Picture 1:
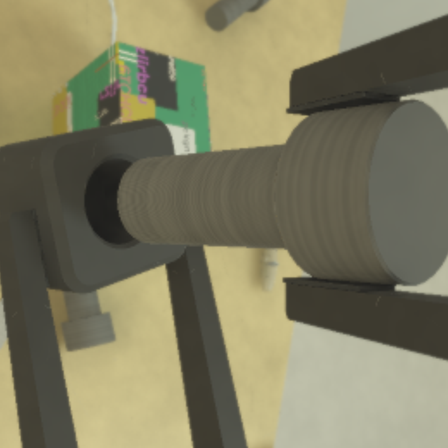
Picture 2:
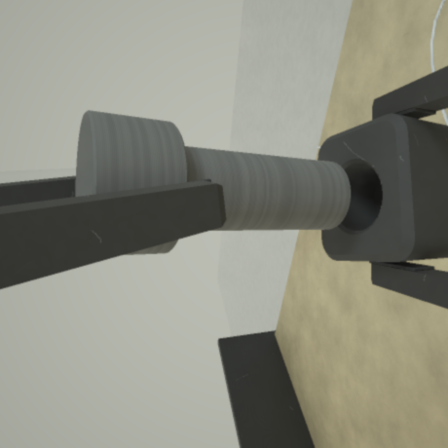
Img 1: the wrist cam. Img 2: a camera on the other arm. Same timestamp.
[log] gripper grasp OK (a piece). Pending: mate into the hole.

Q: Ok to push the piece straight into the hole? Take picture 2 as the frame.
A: Yes. It's lined up and straight, so push it straight in.
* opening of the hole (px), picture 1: [122, 201]
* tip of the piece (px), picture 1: [150, 200]
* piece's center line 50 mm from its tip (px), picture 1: [318, 196]
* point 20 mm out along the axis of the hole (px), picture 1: [173, 200]
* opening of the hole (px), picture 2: [353, 196]
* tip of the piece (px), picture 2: [326, 195]
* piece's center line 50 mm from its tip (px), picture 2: [172, 188]
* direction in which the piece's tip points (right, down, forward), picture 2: [0.85, 0.01, 0.52]
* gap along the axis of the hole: 12 mm
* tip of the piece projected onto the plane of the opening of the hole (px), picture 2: [353, 196]
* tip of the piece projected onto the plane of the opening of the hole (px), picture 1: [122, 201]
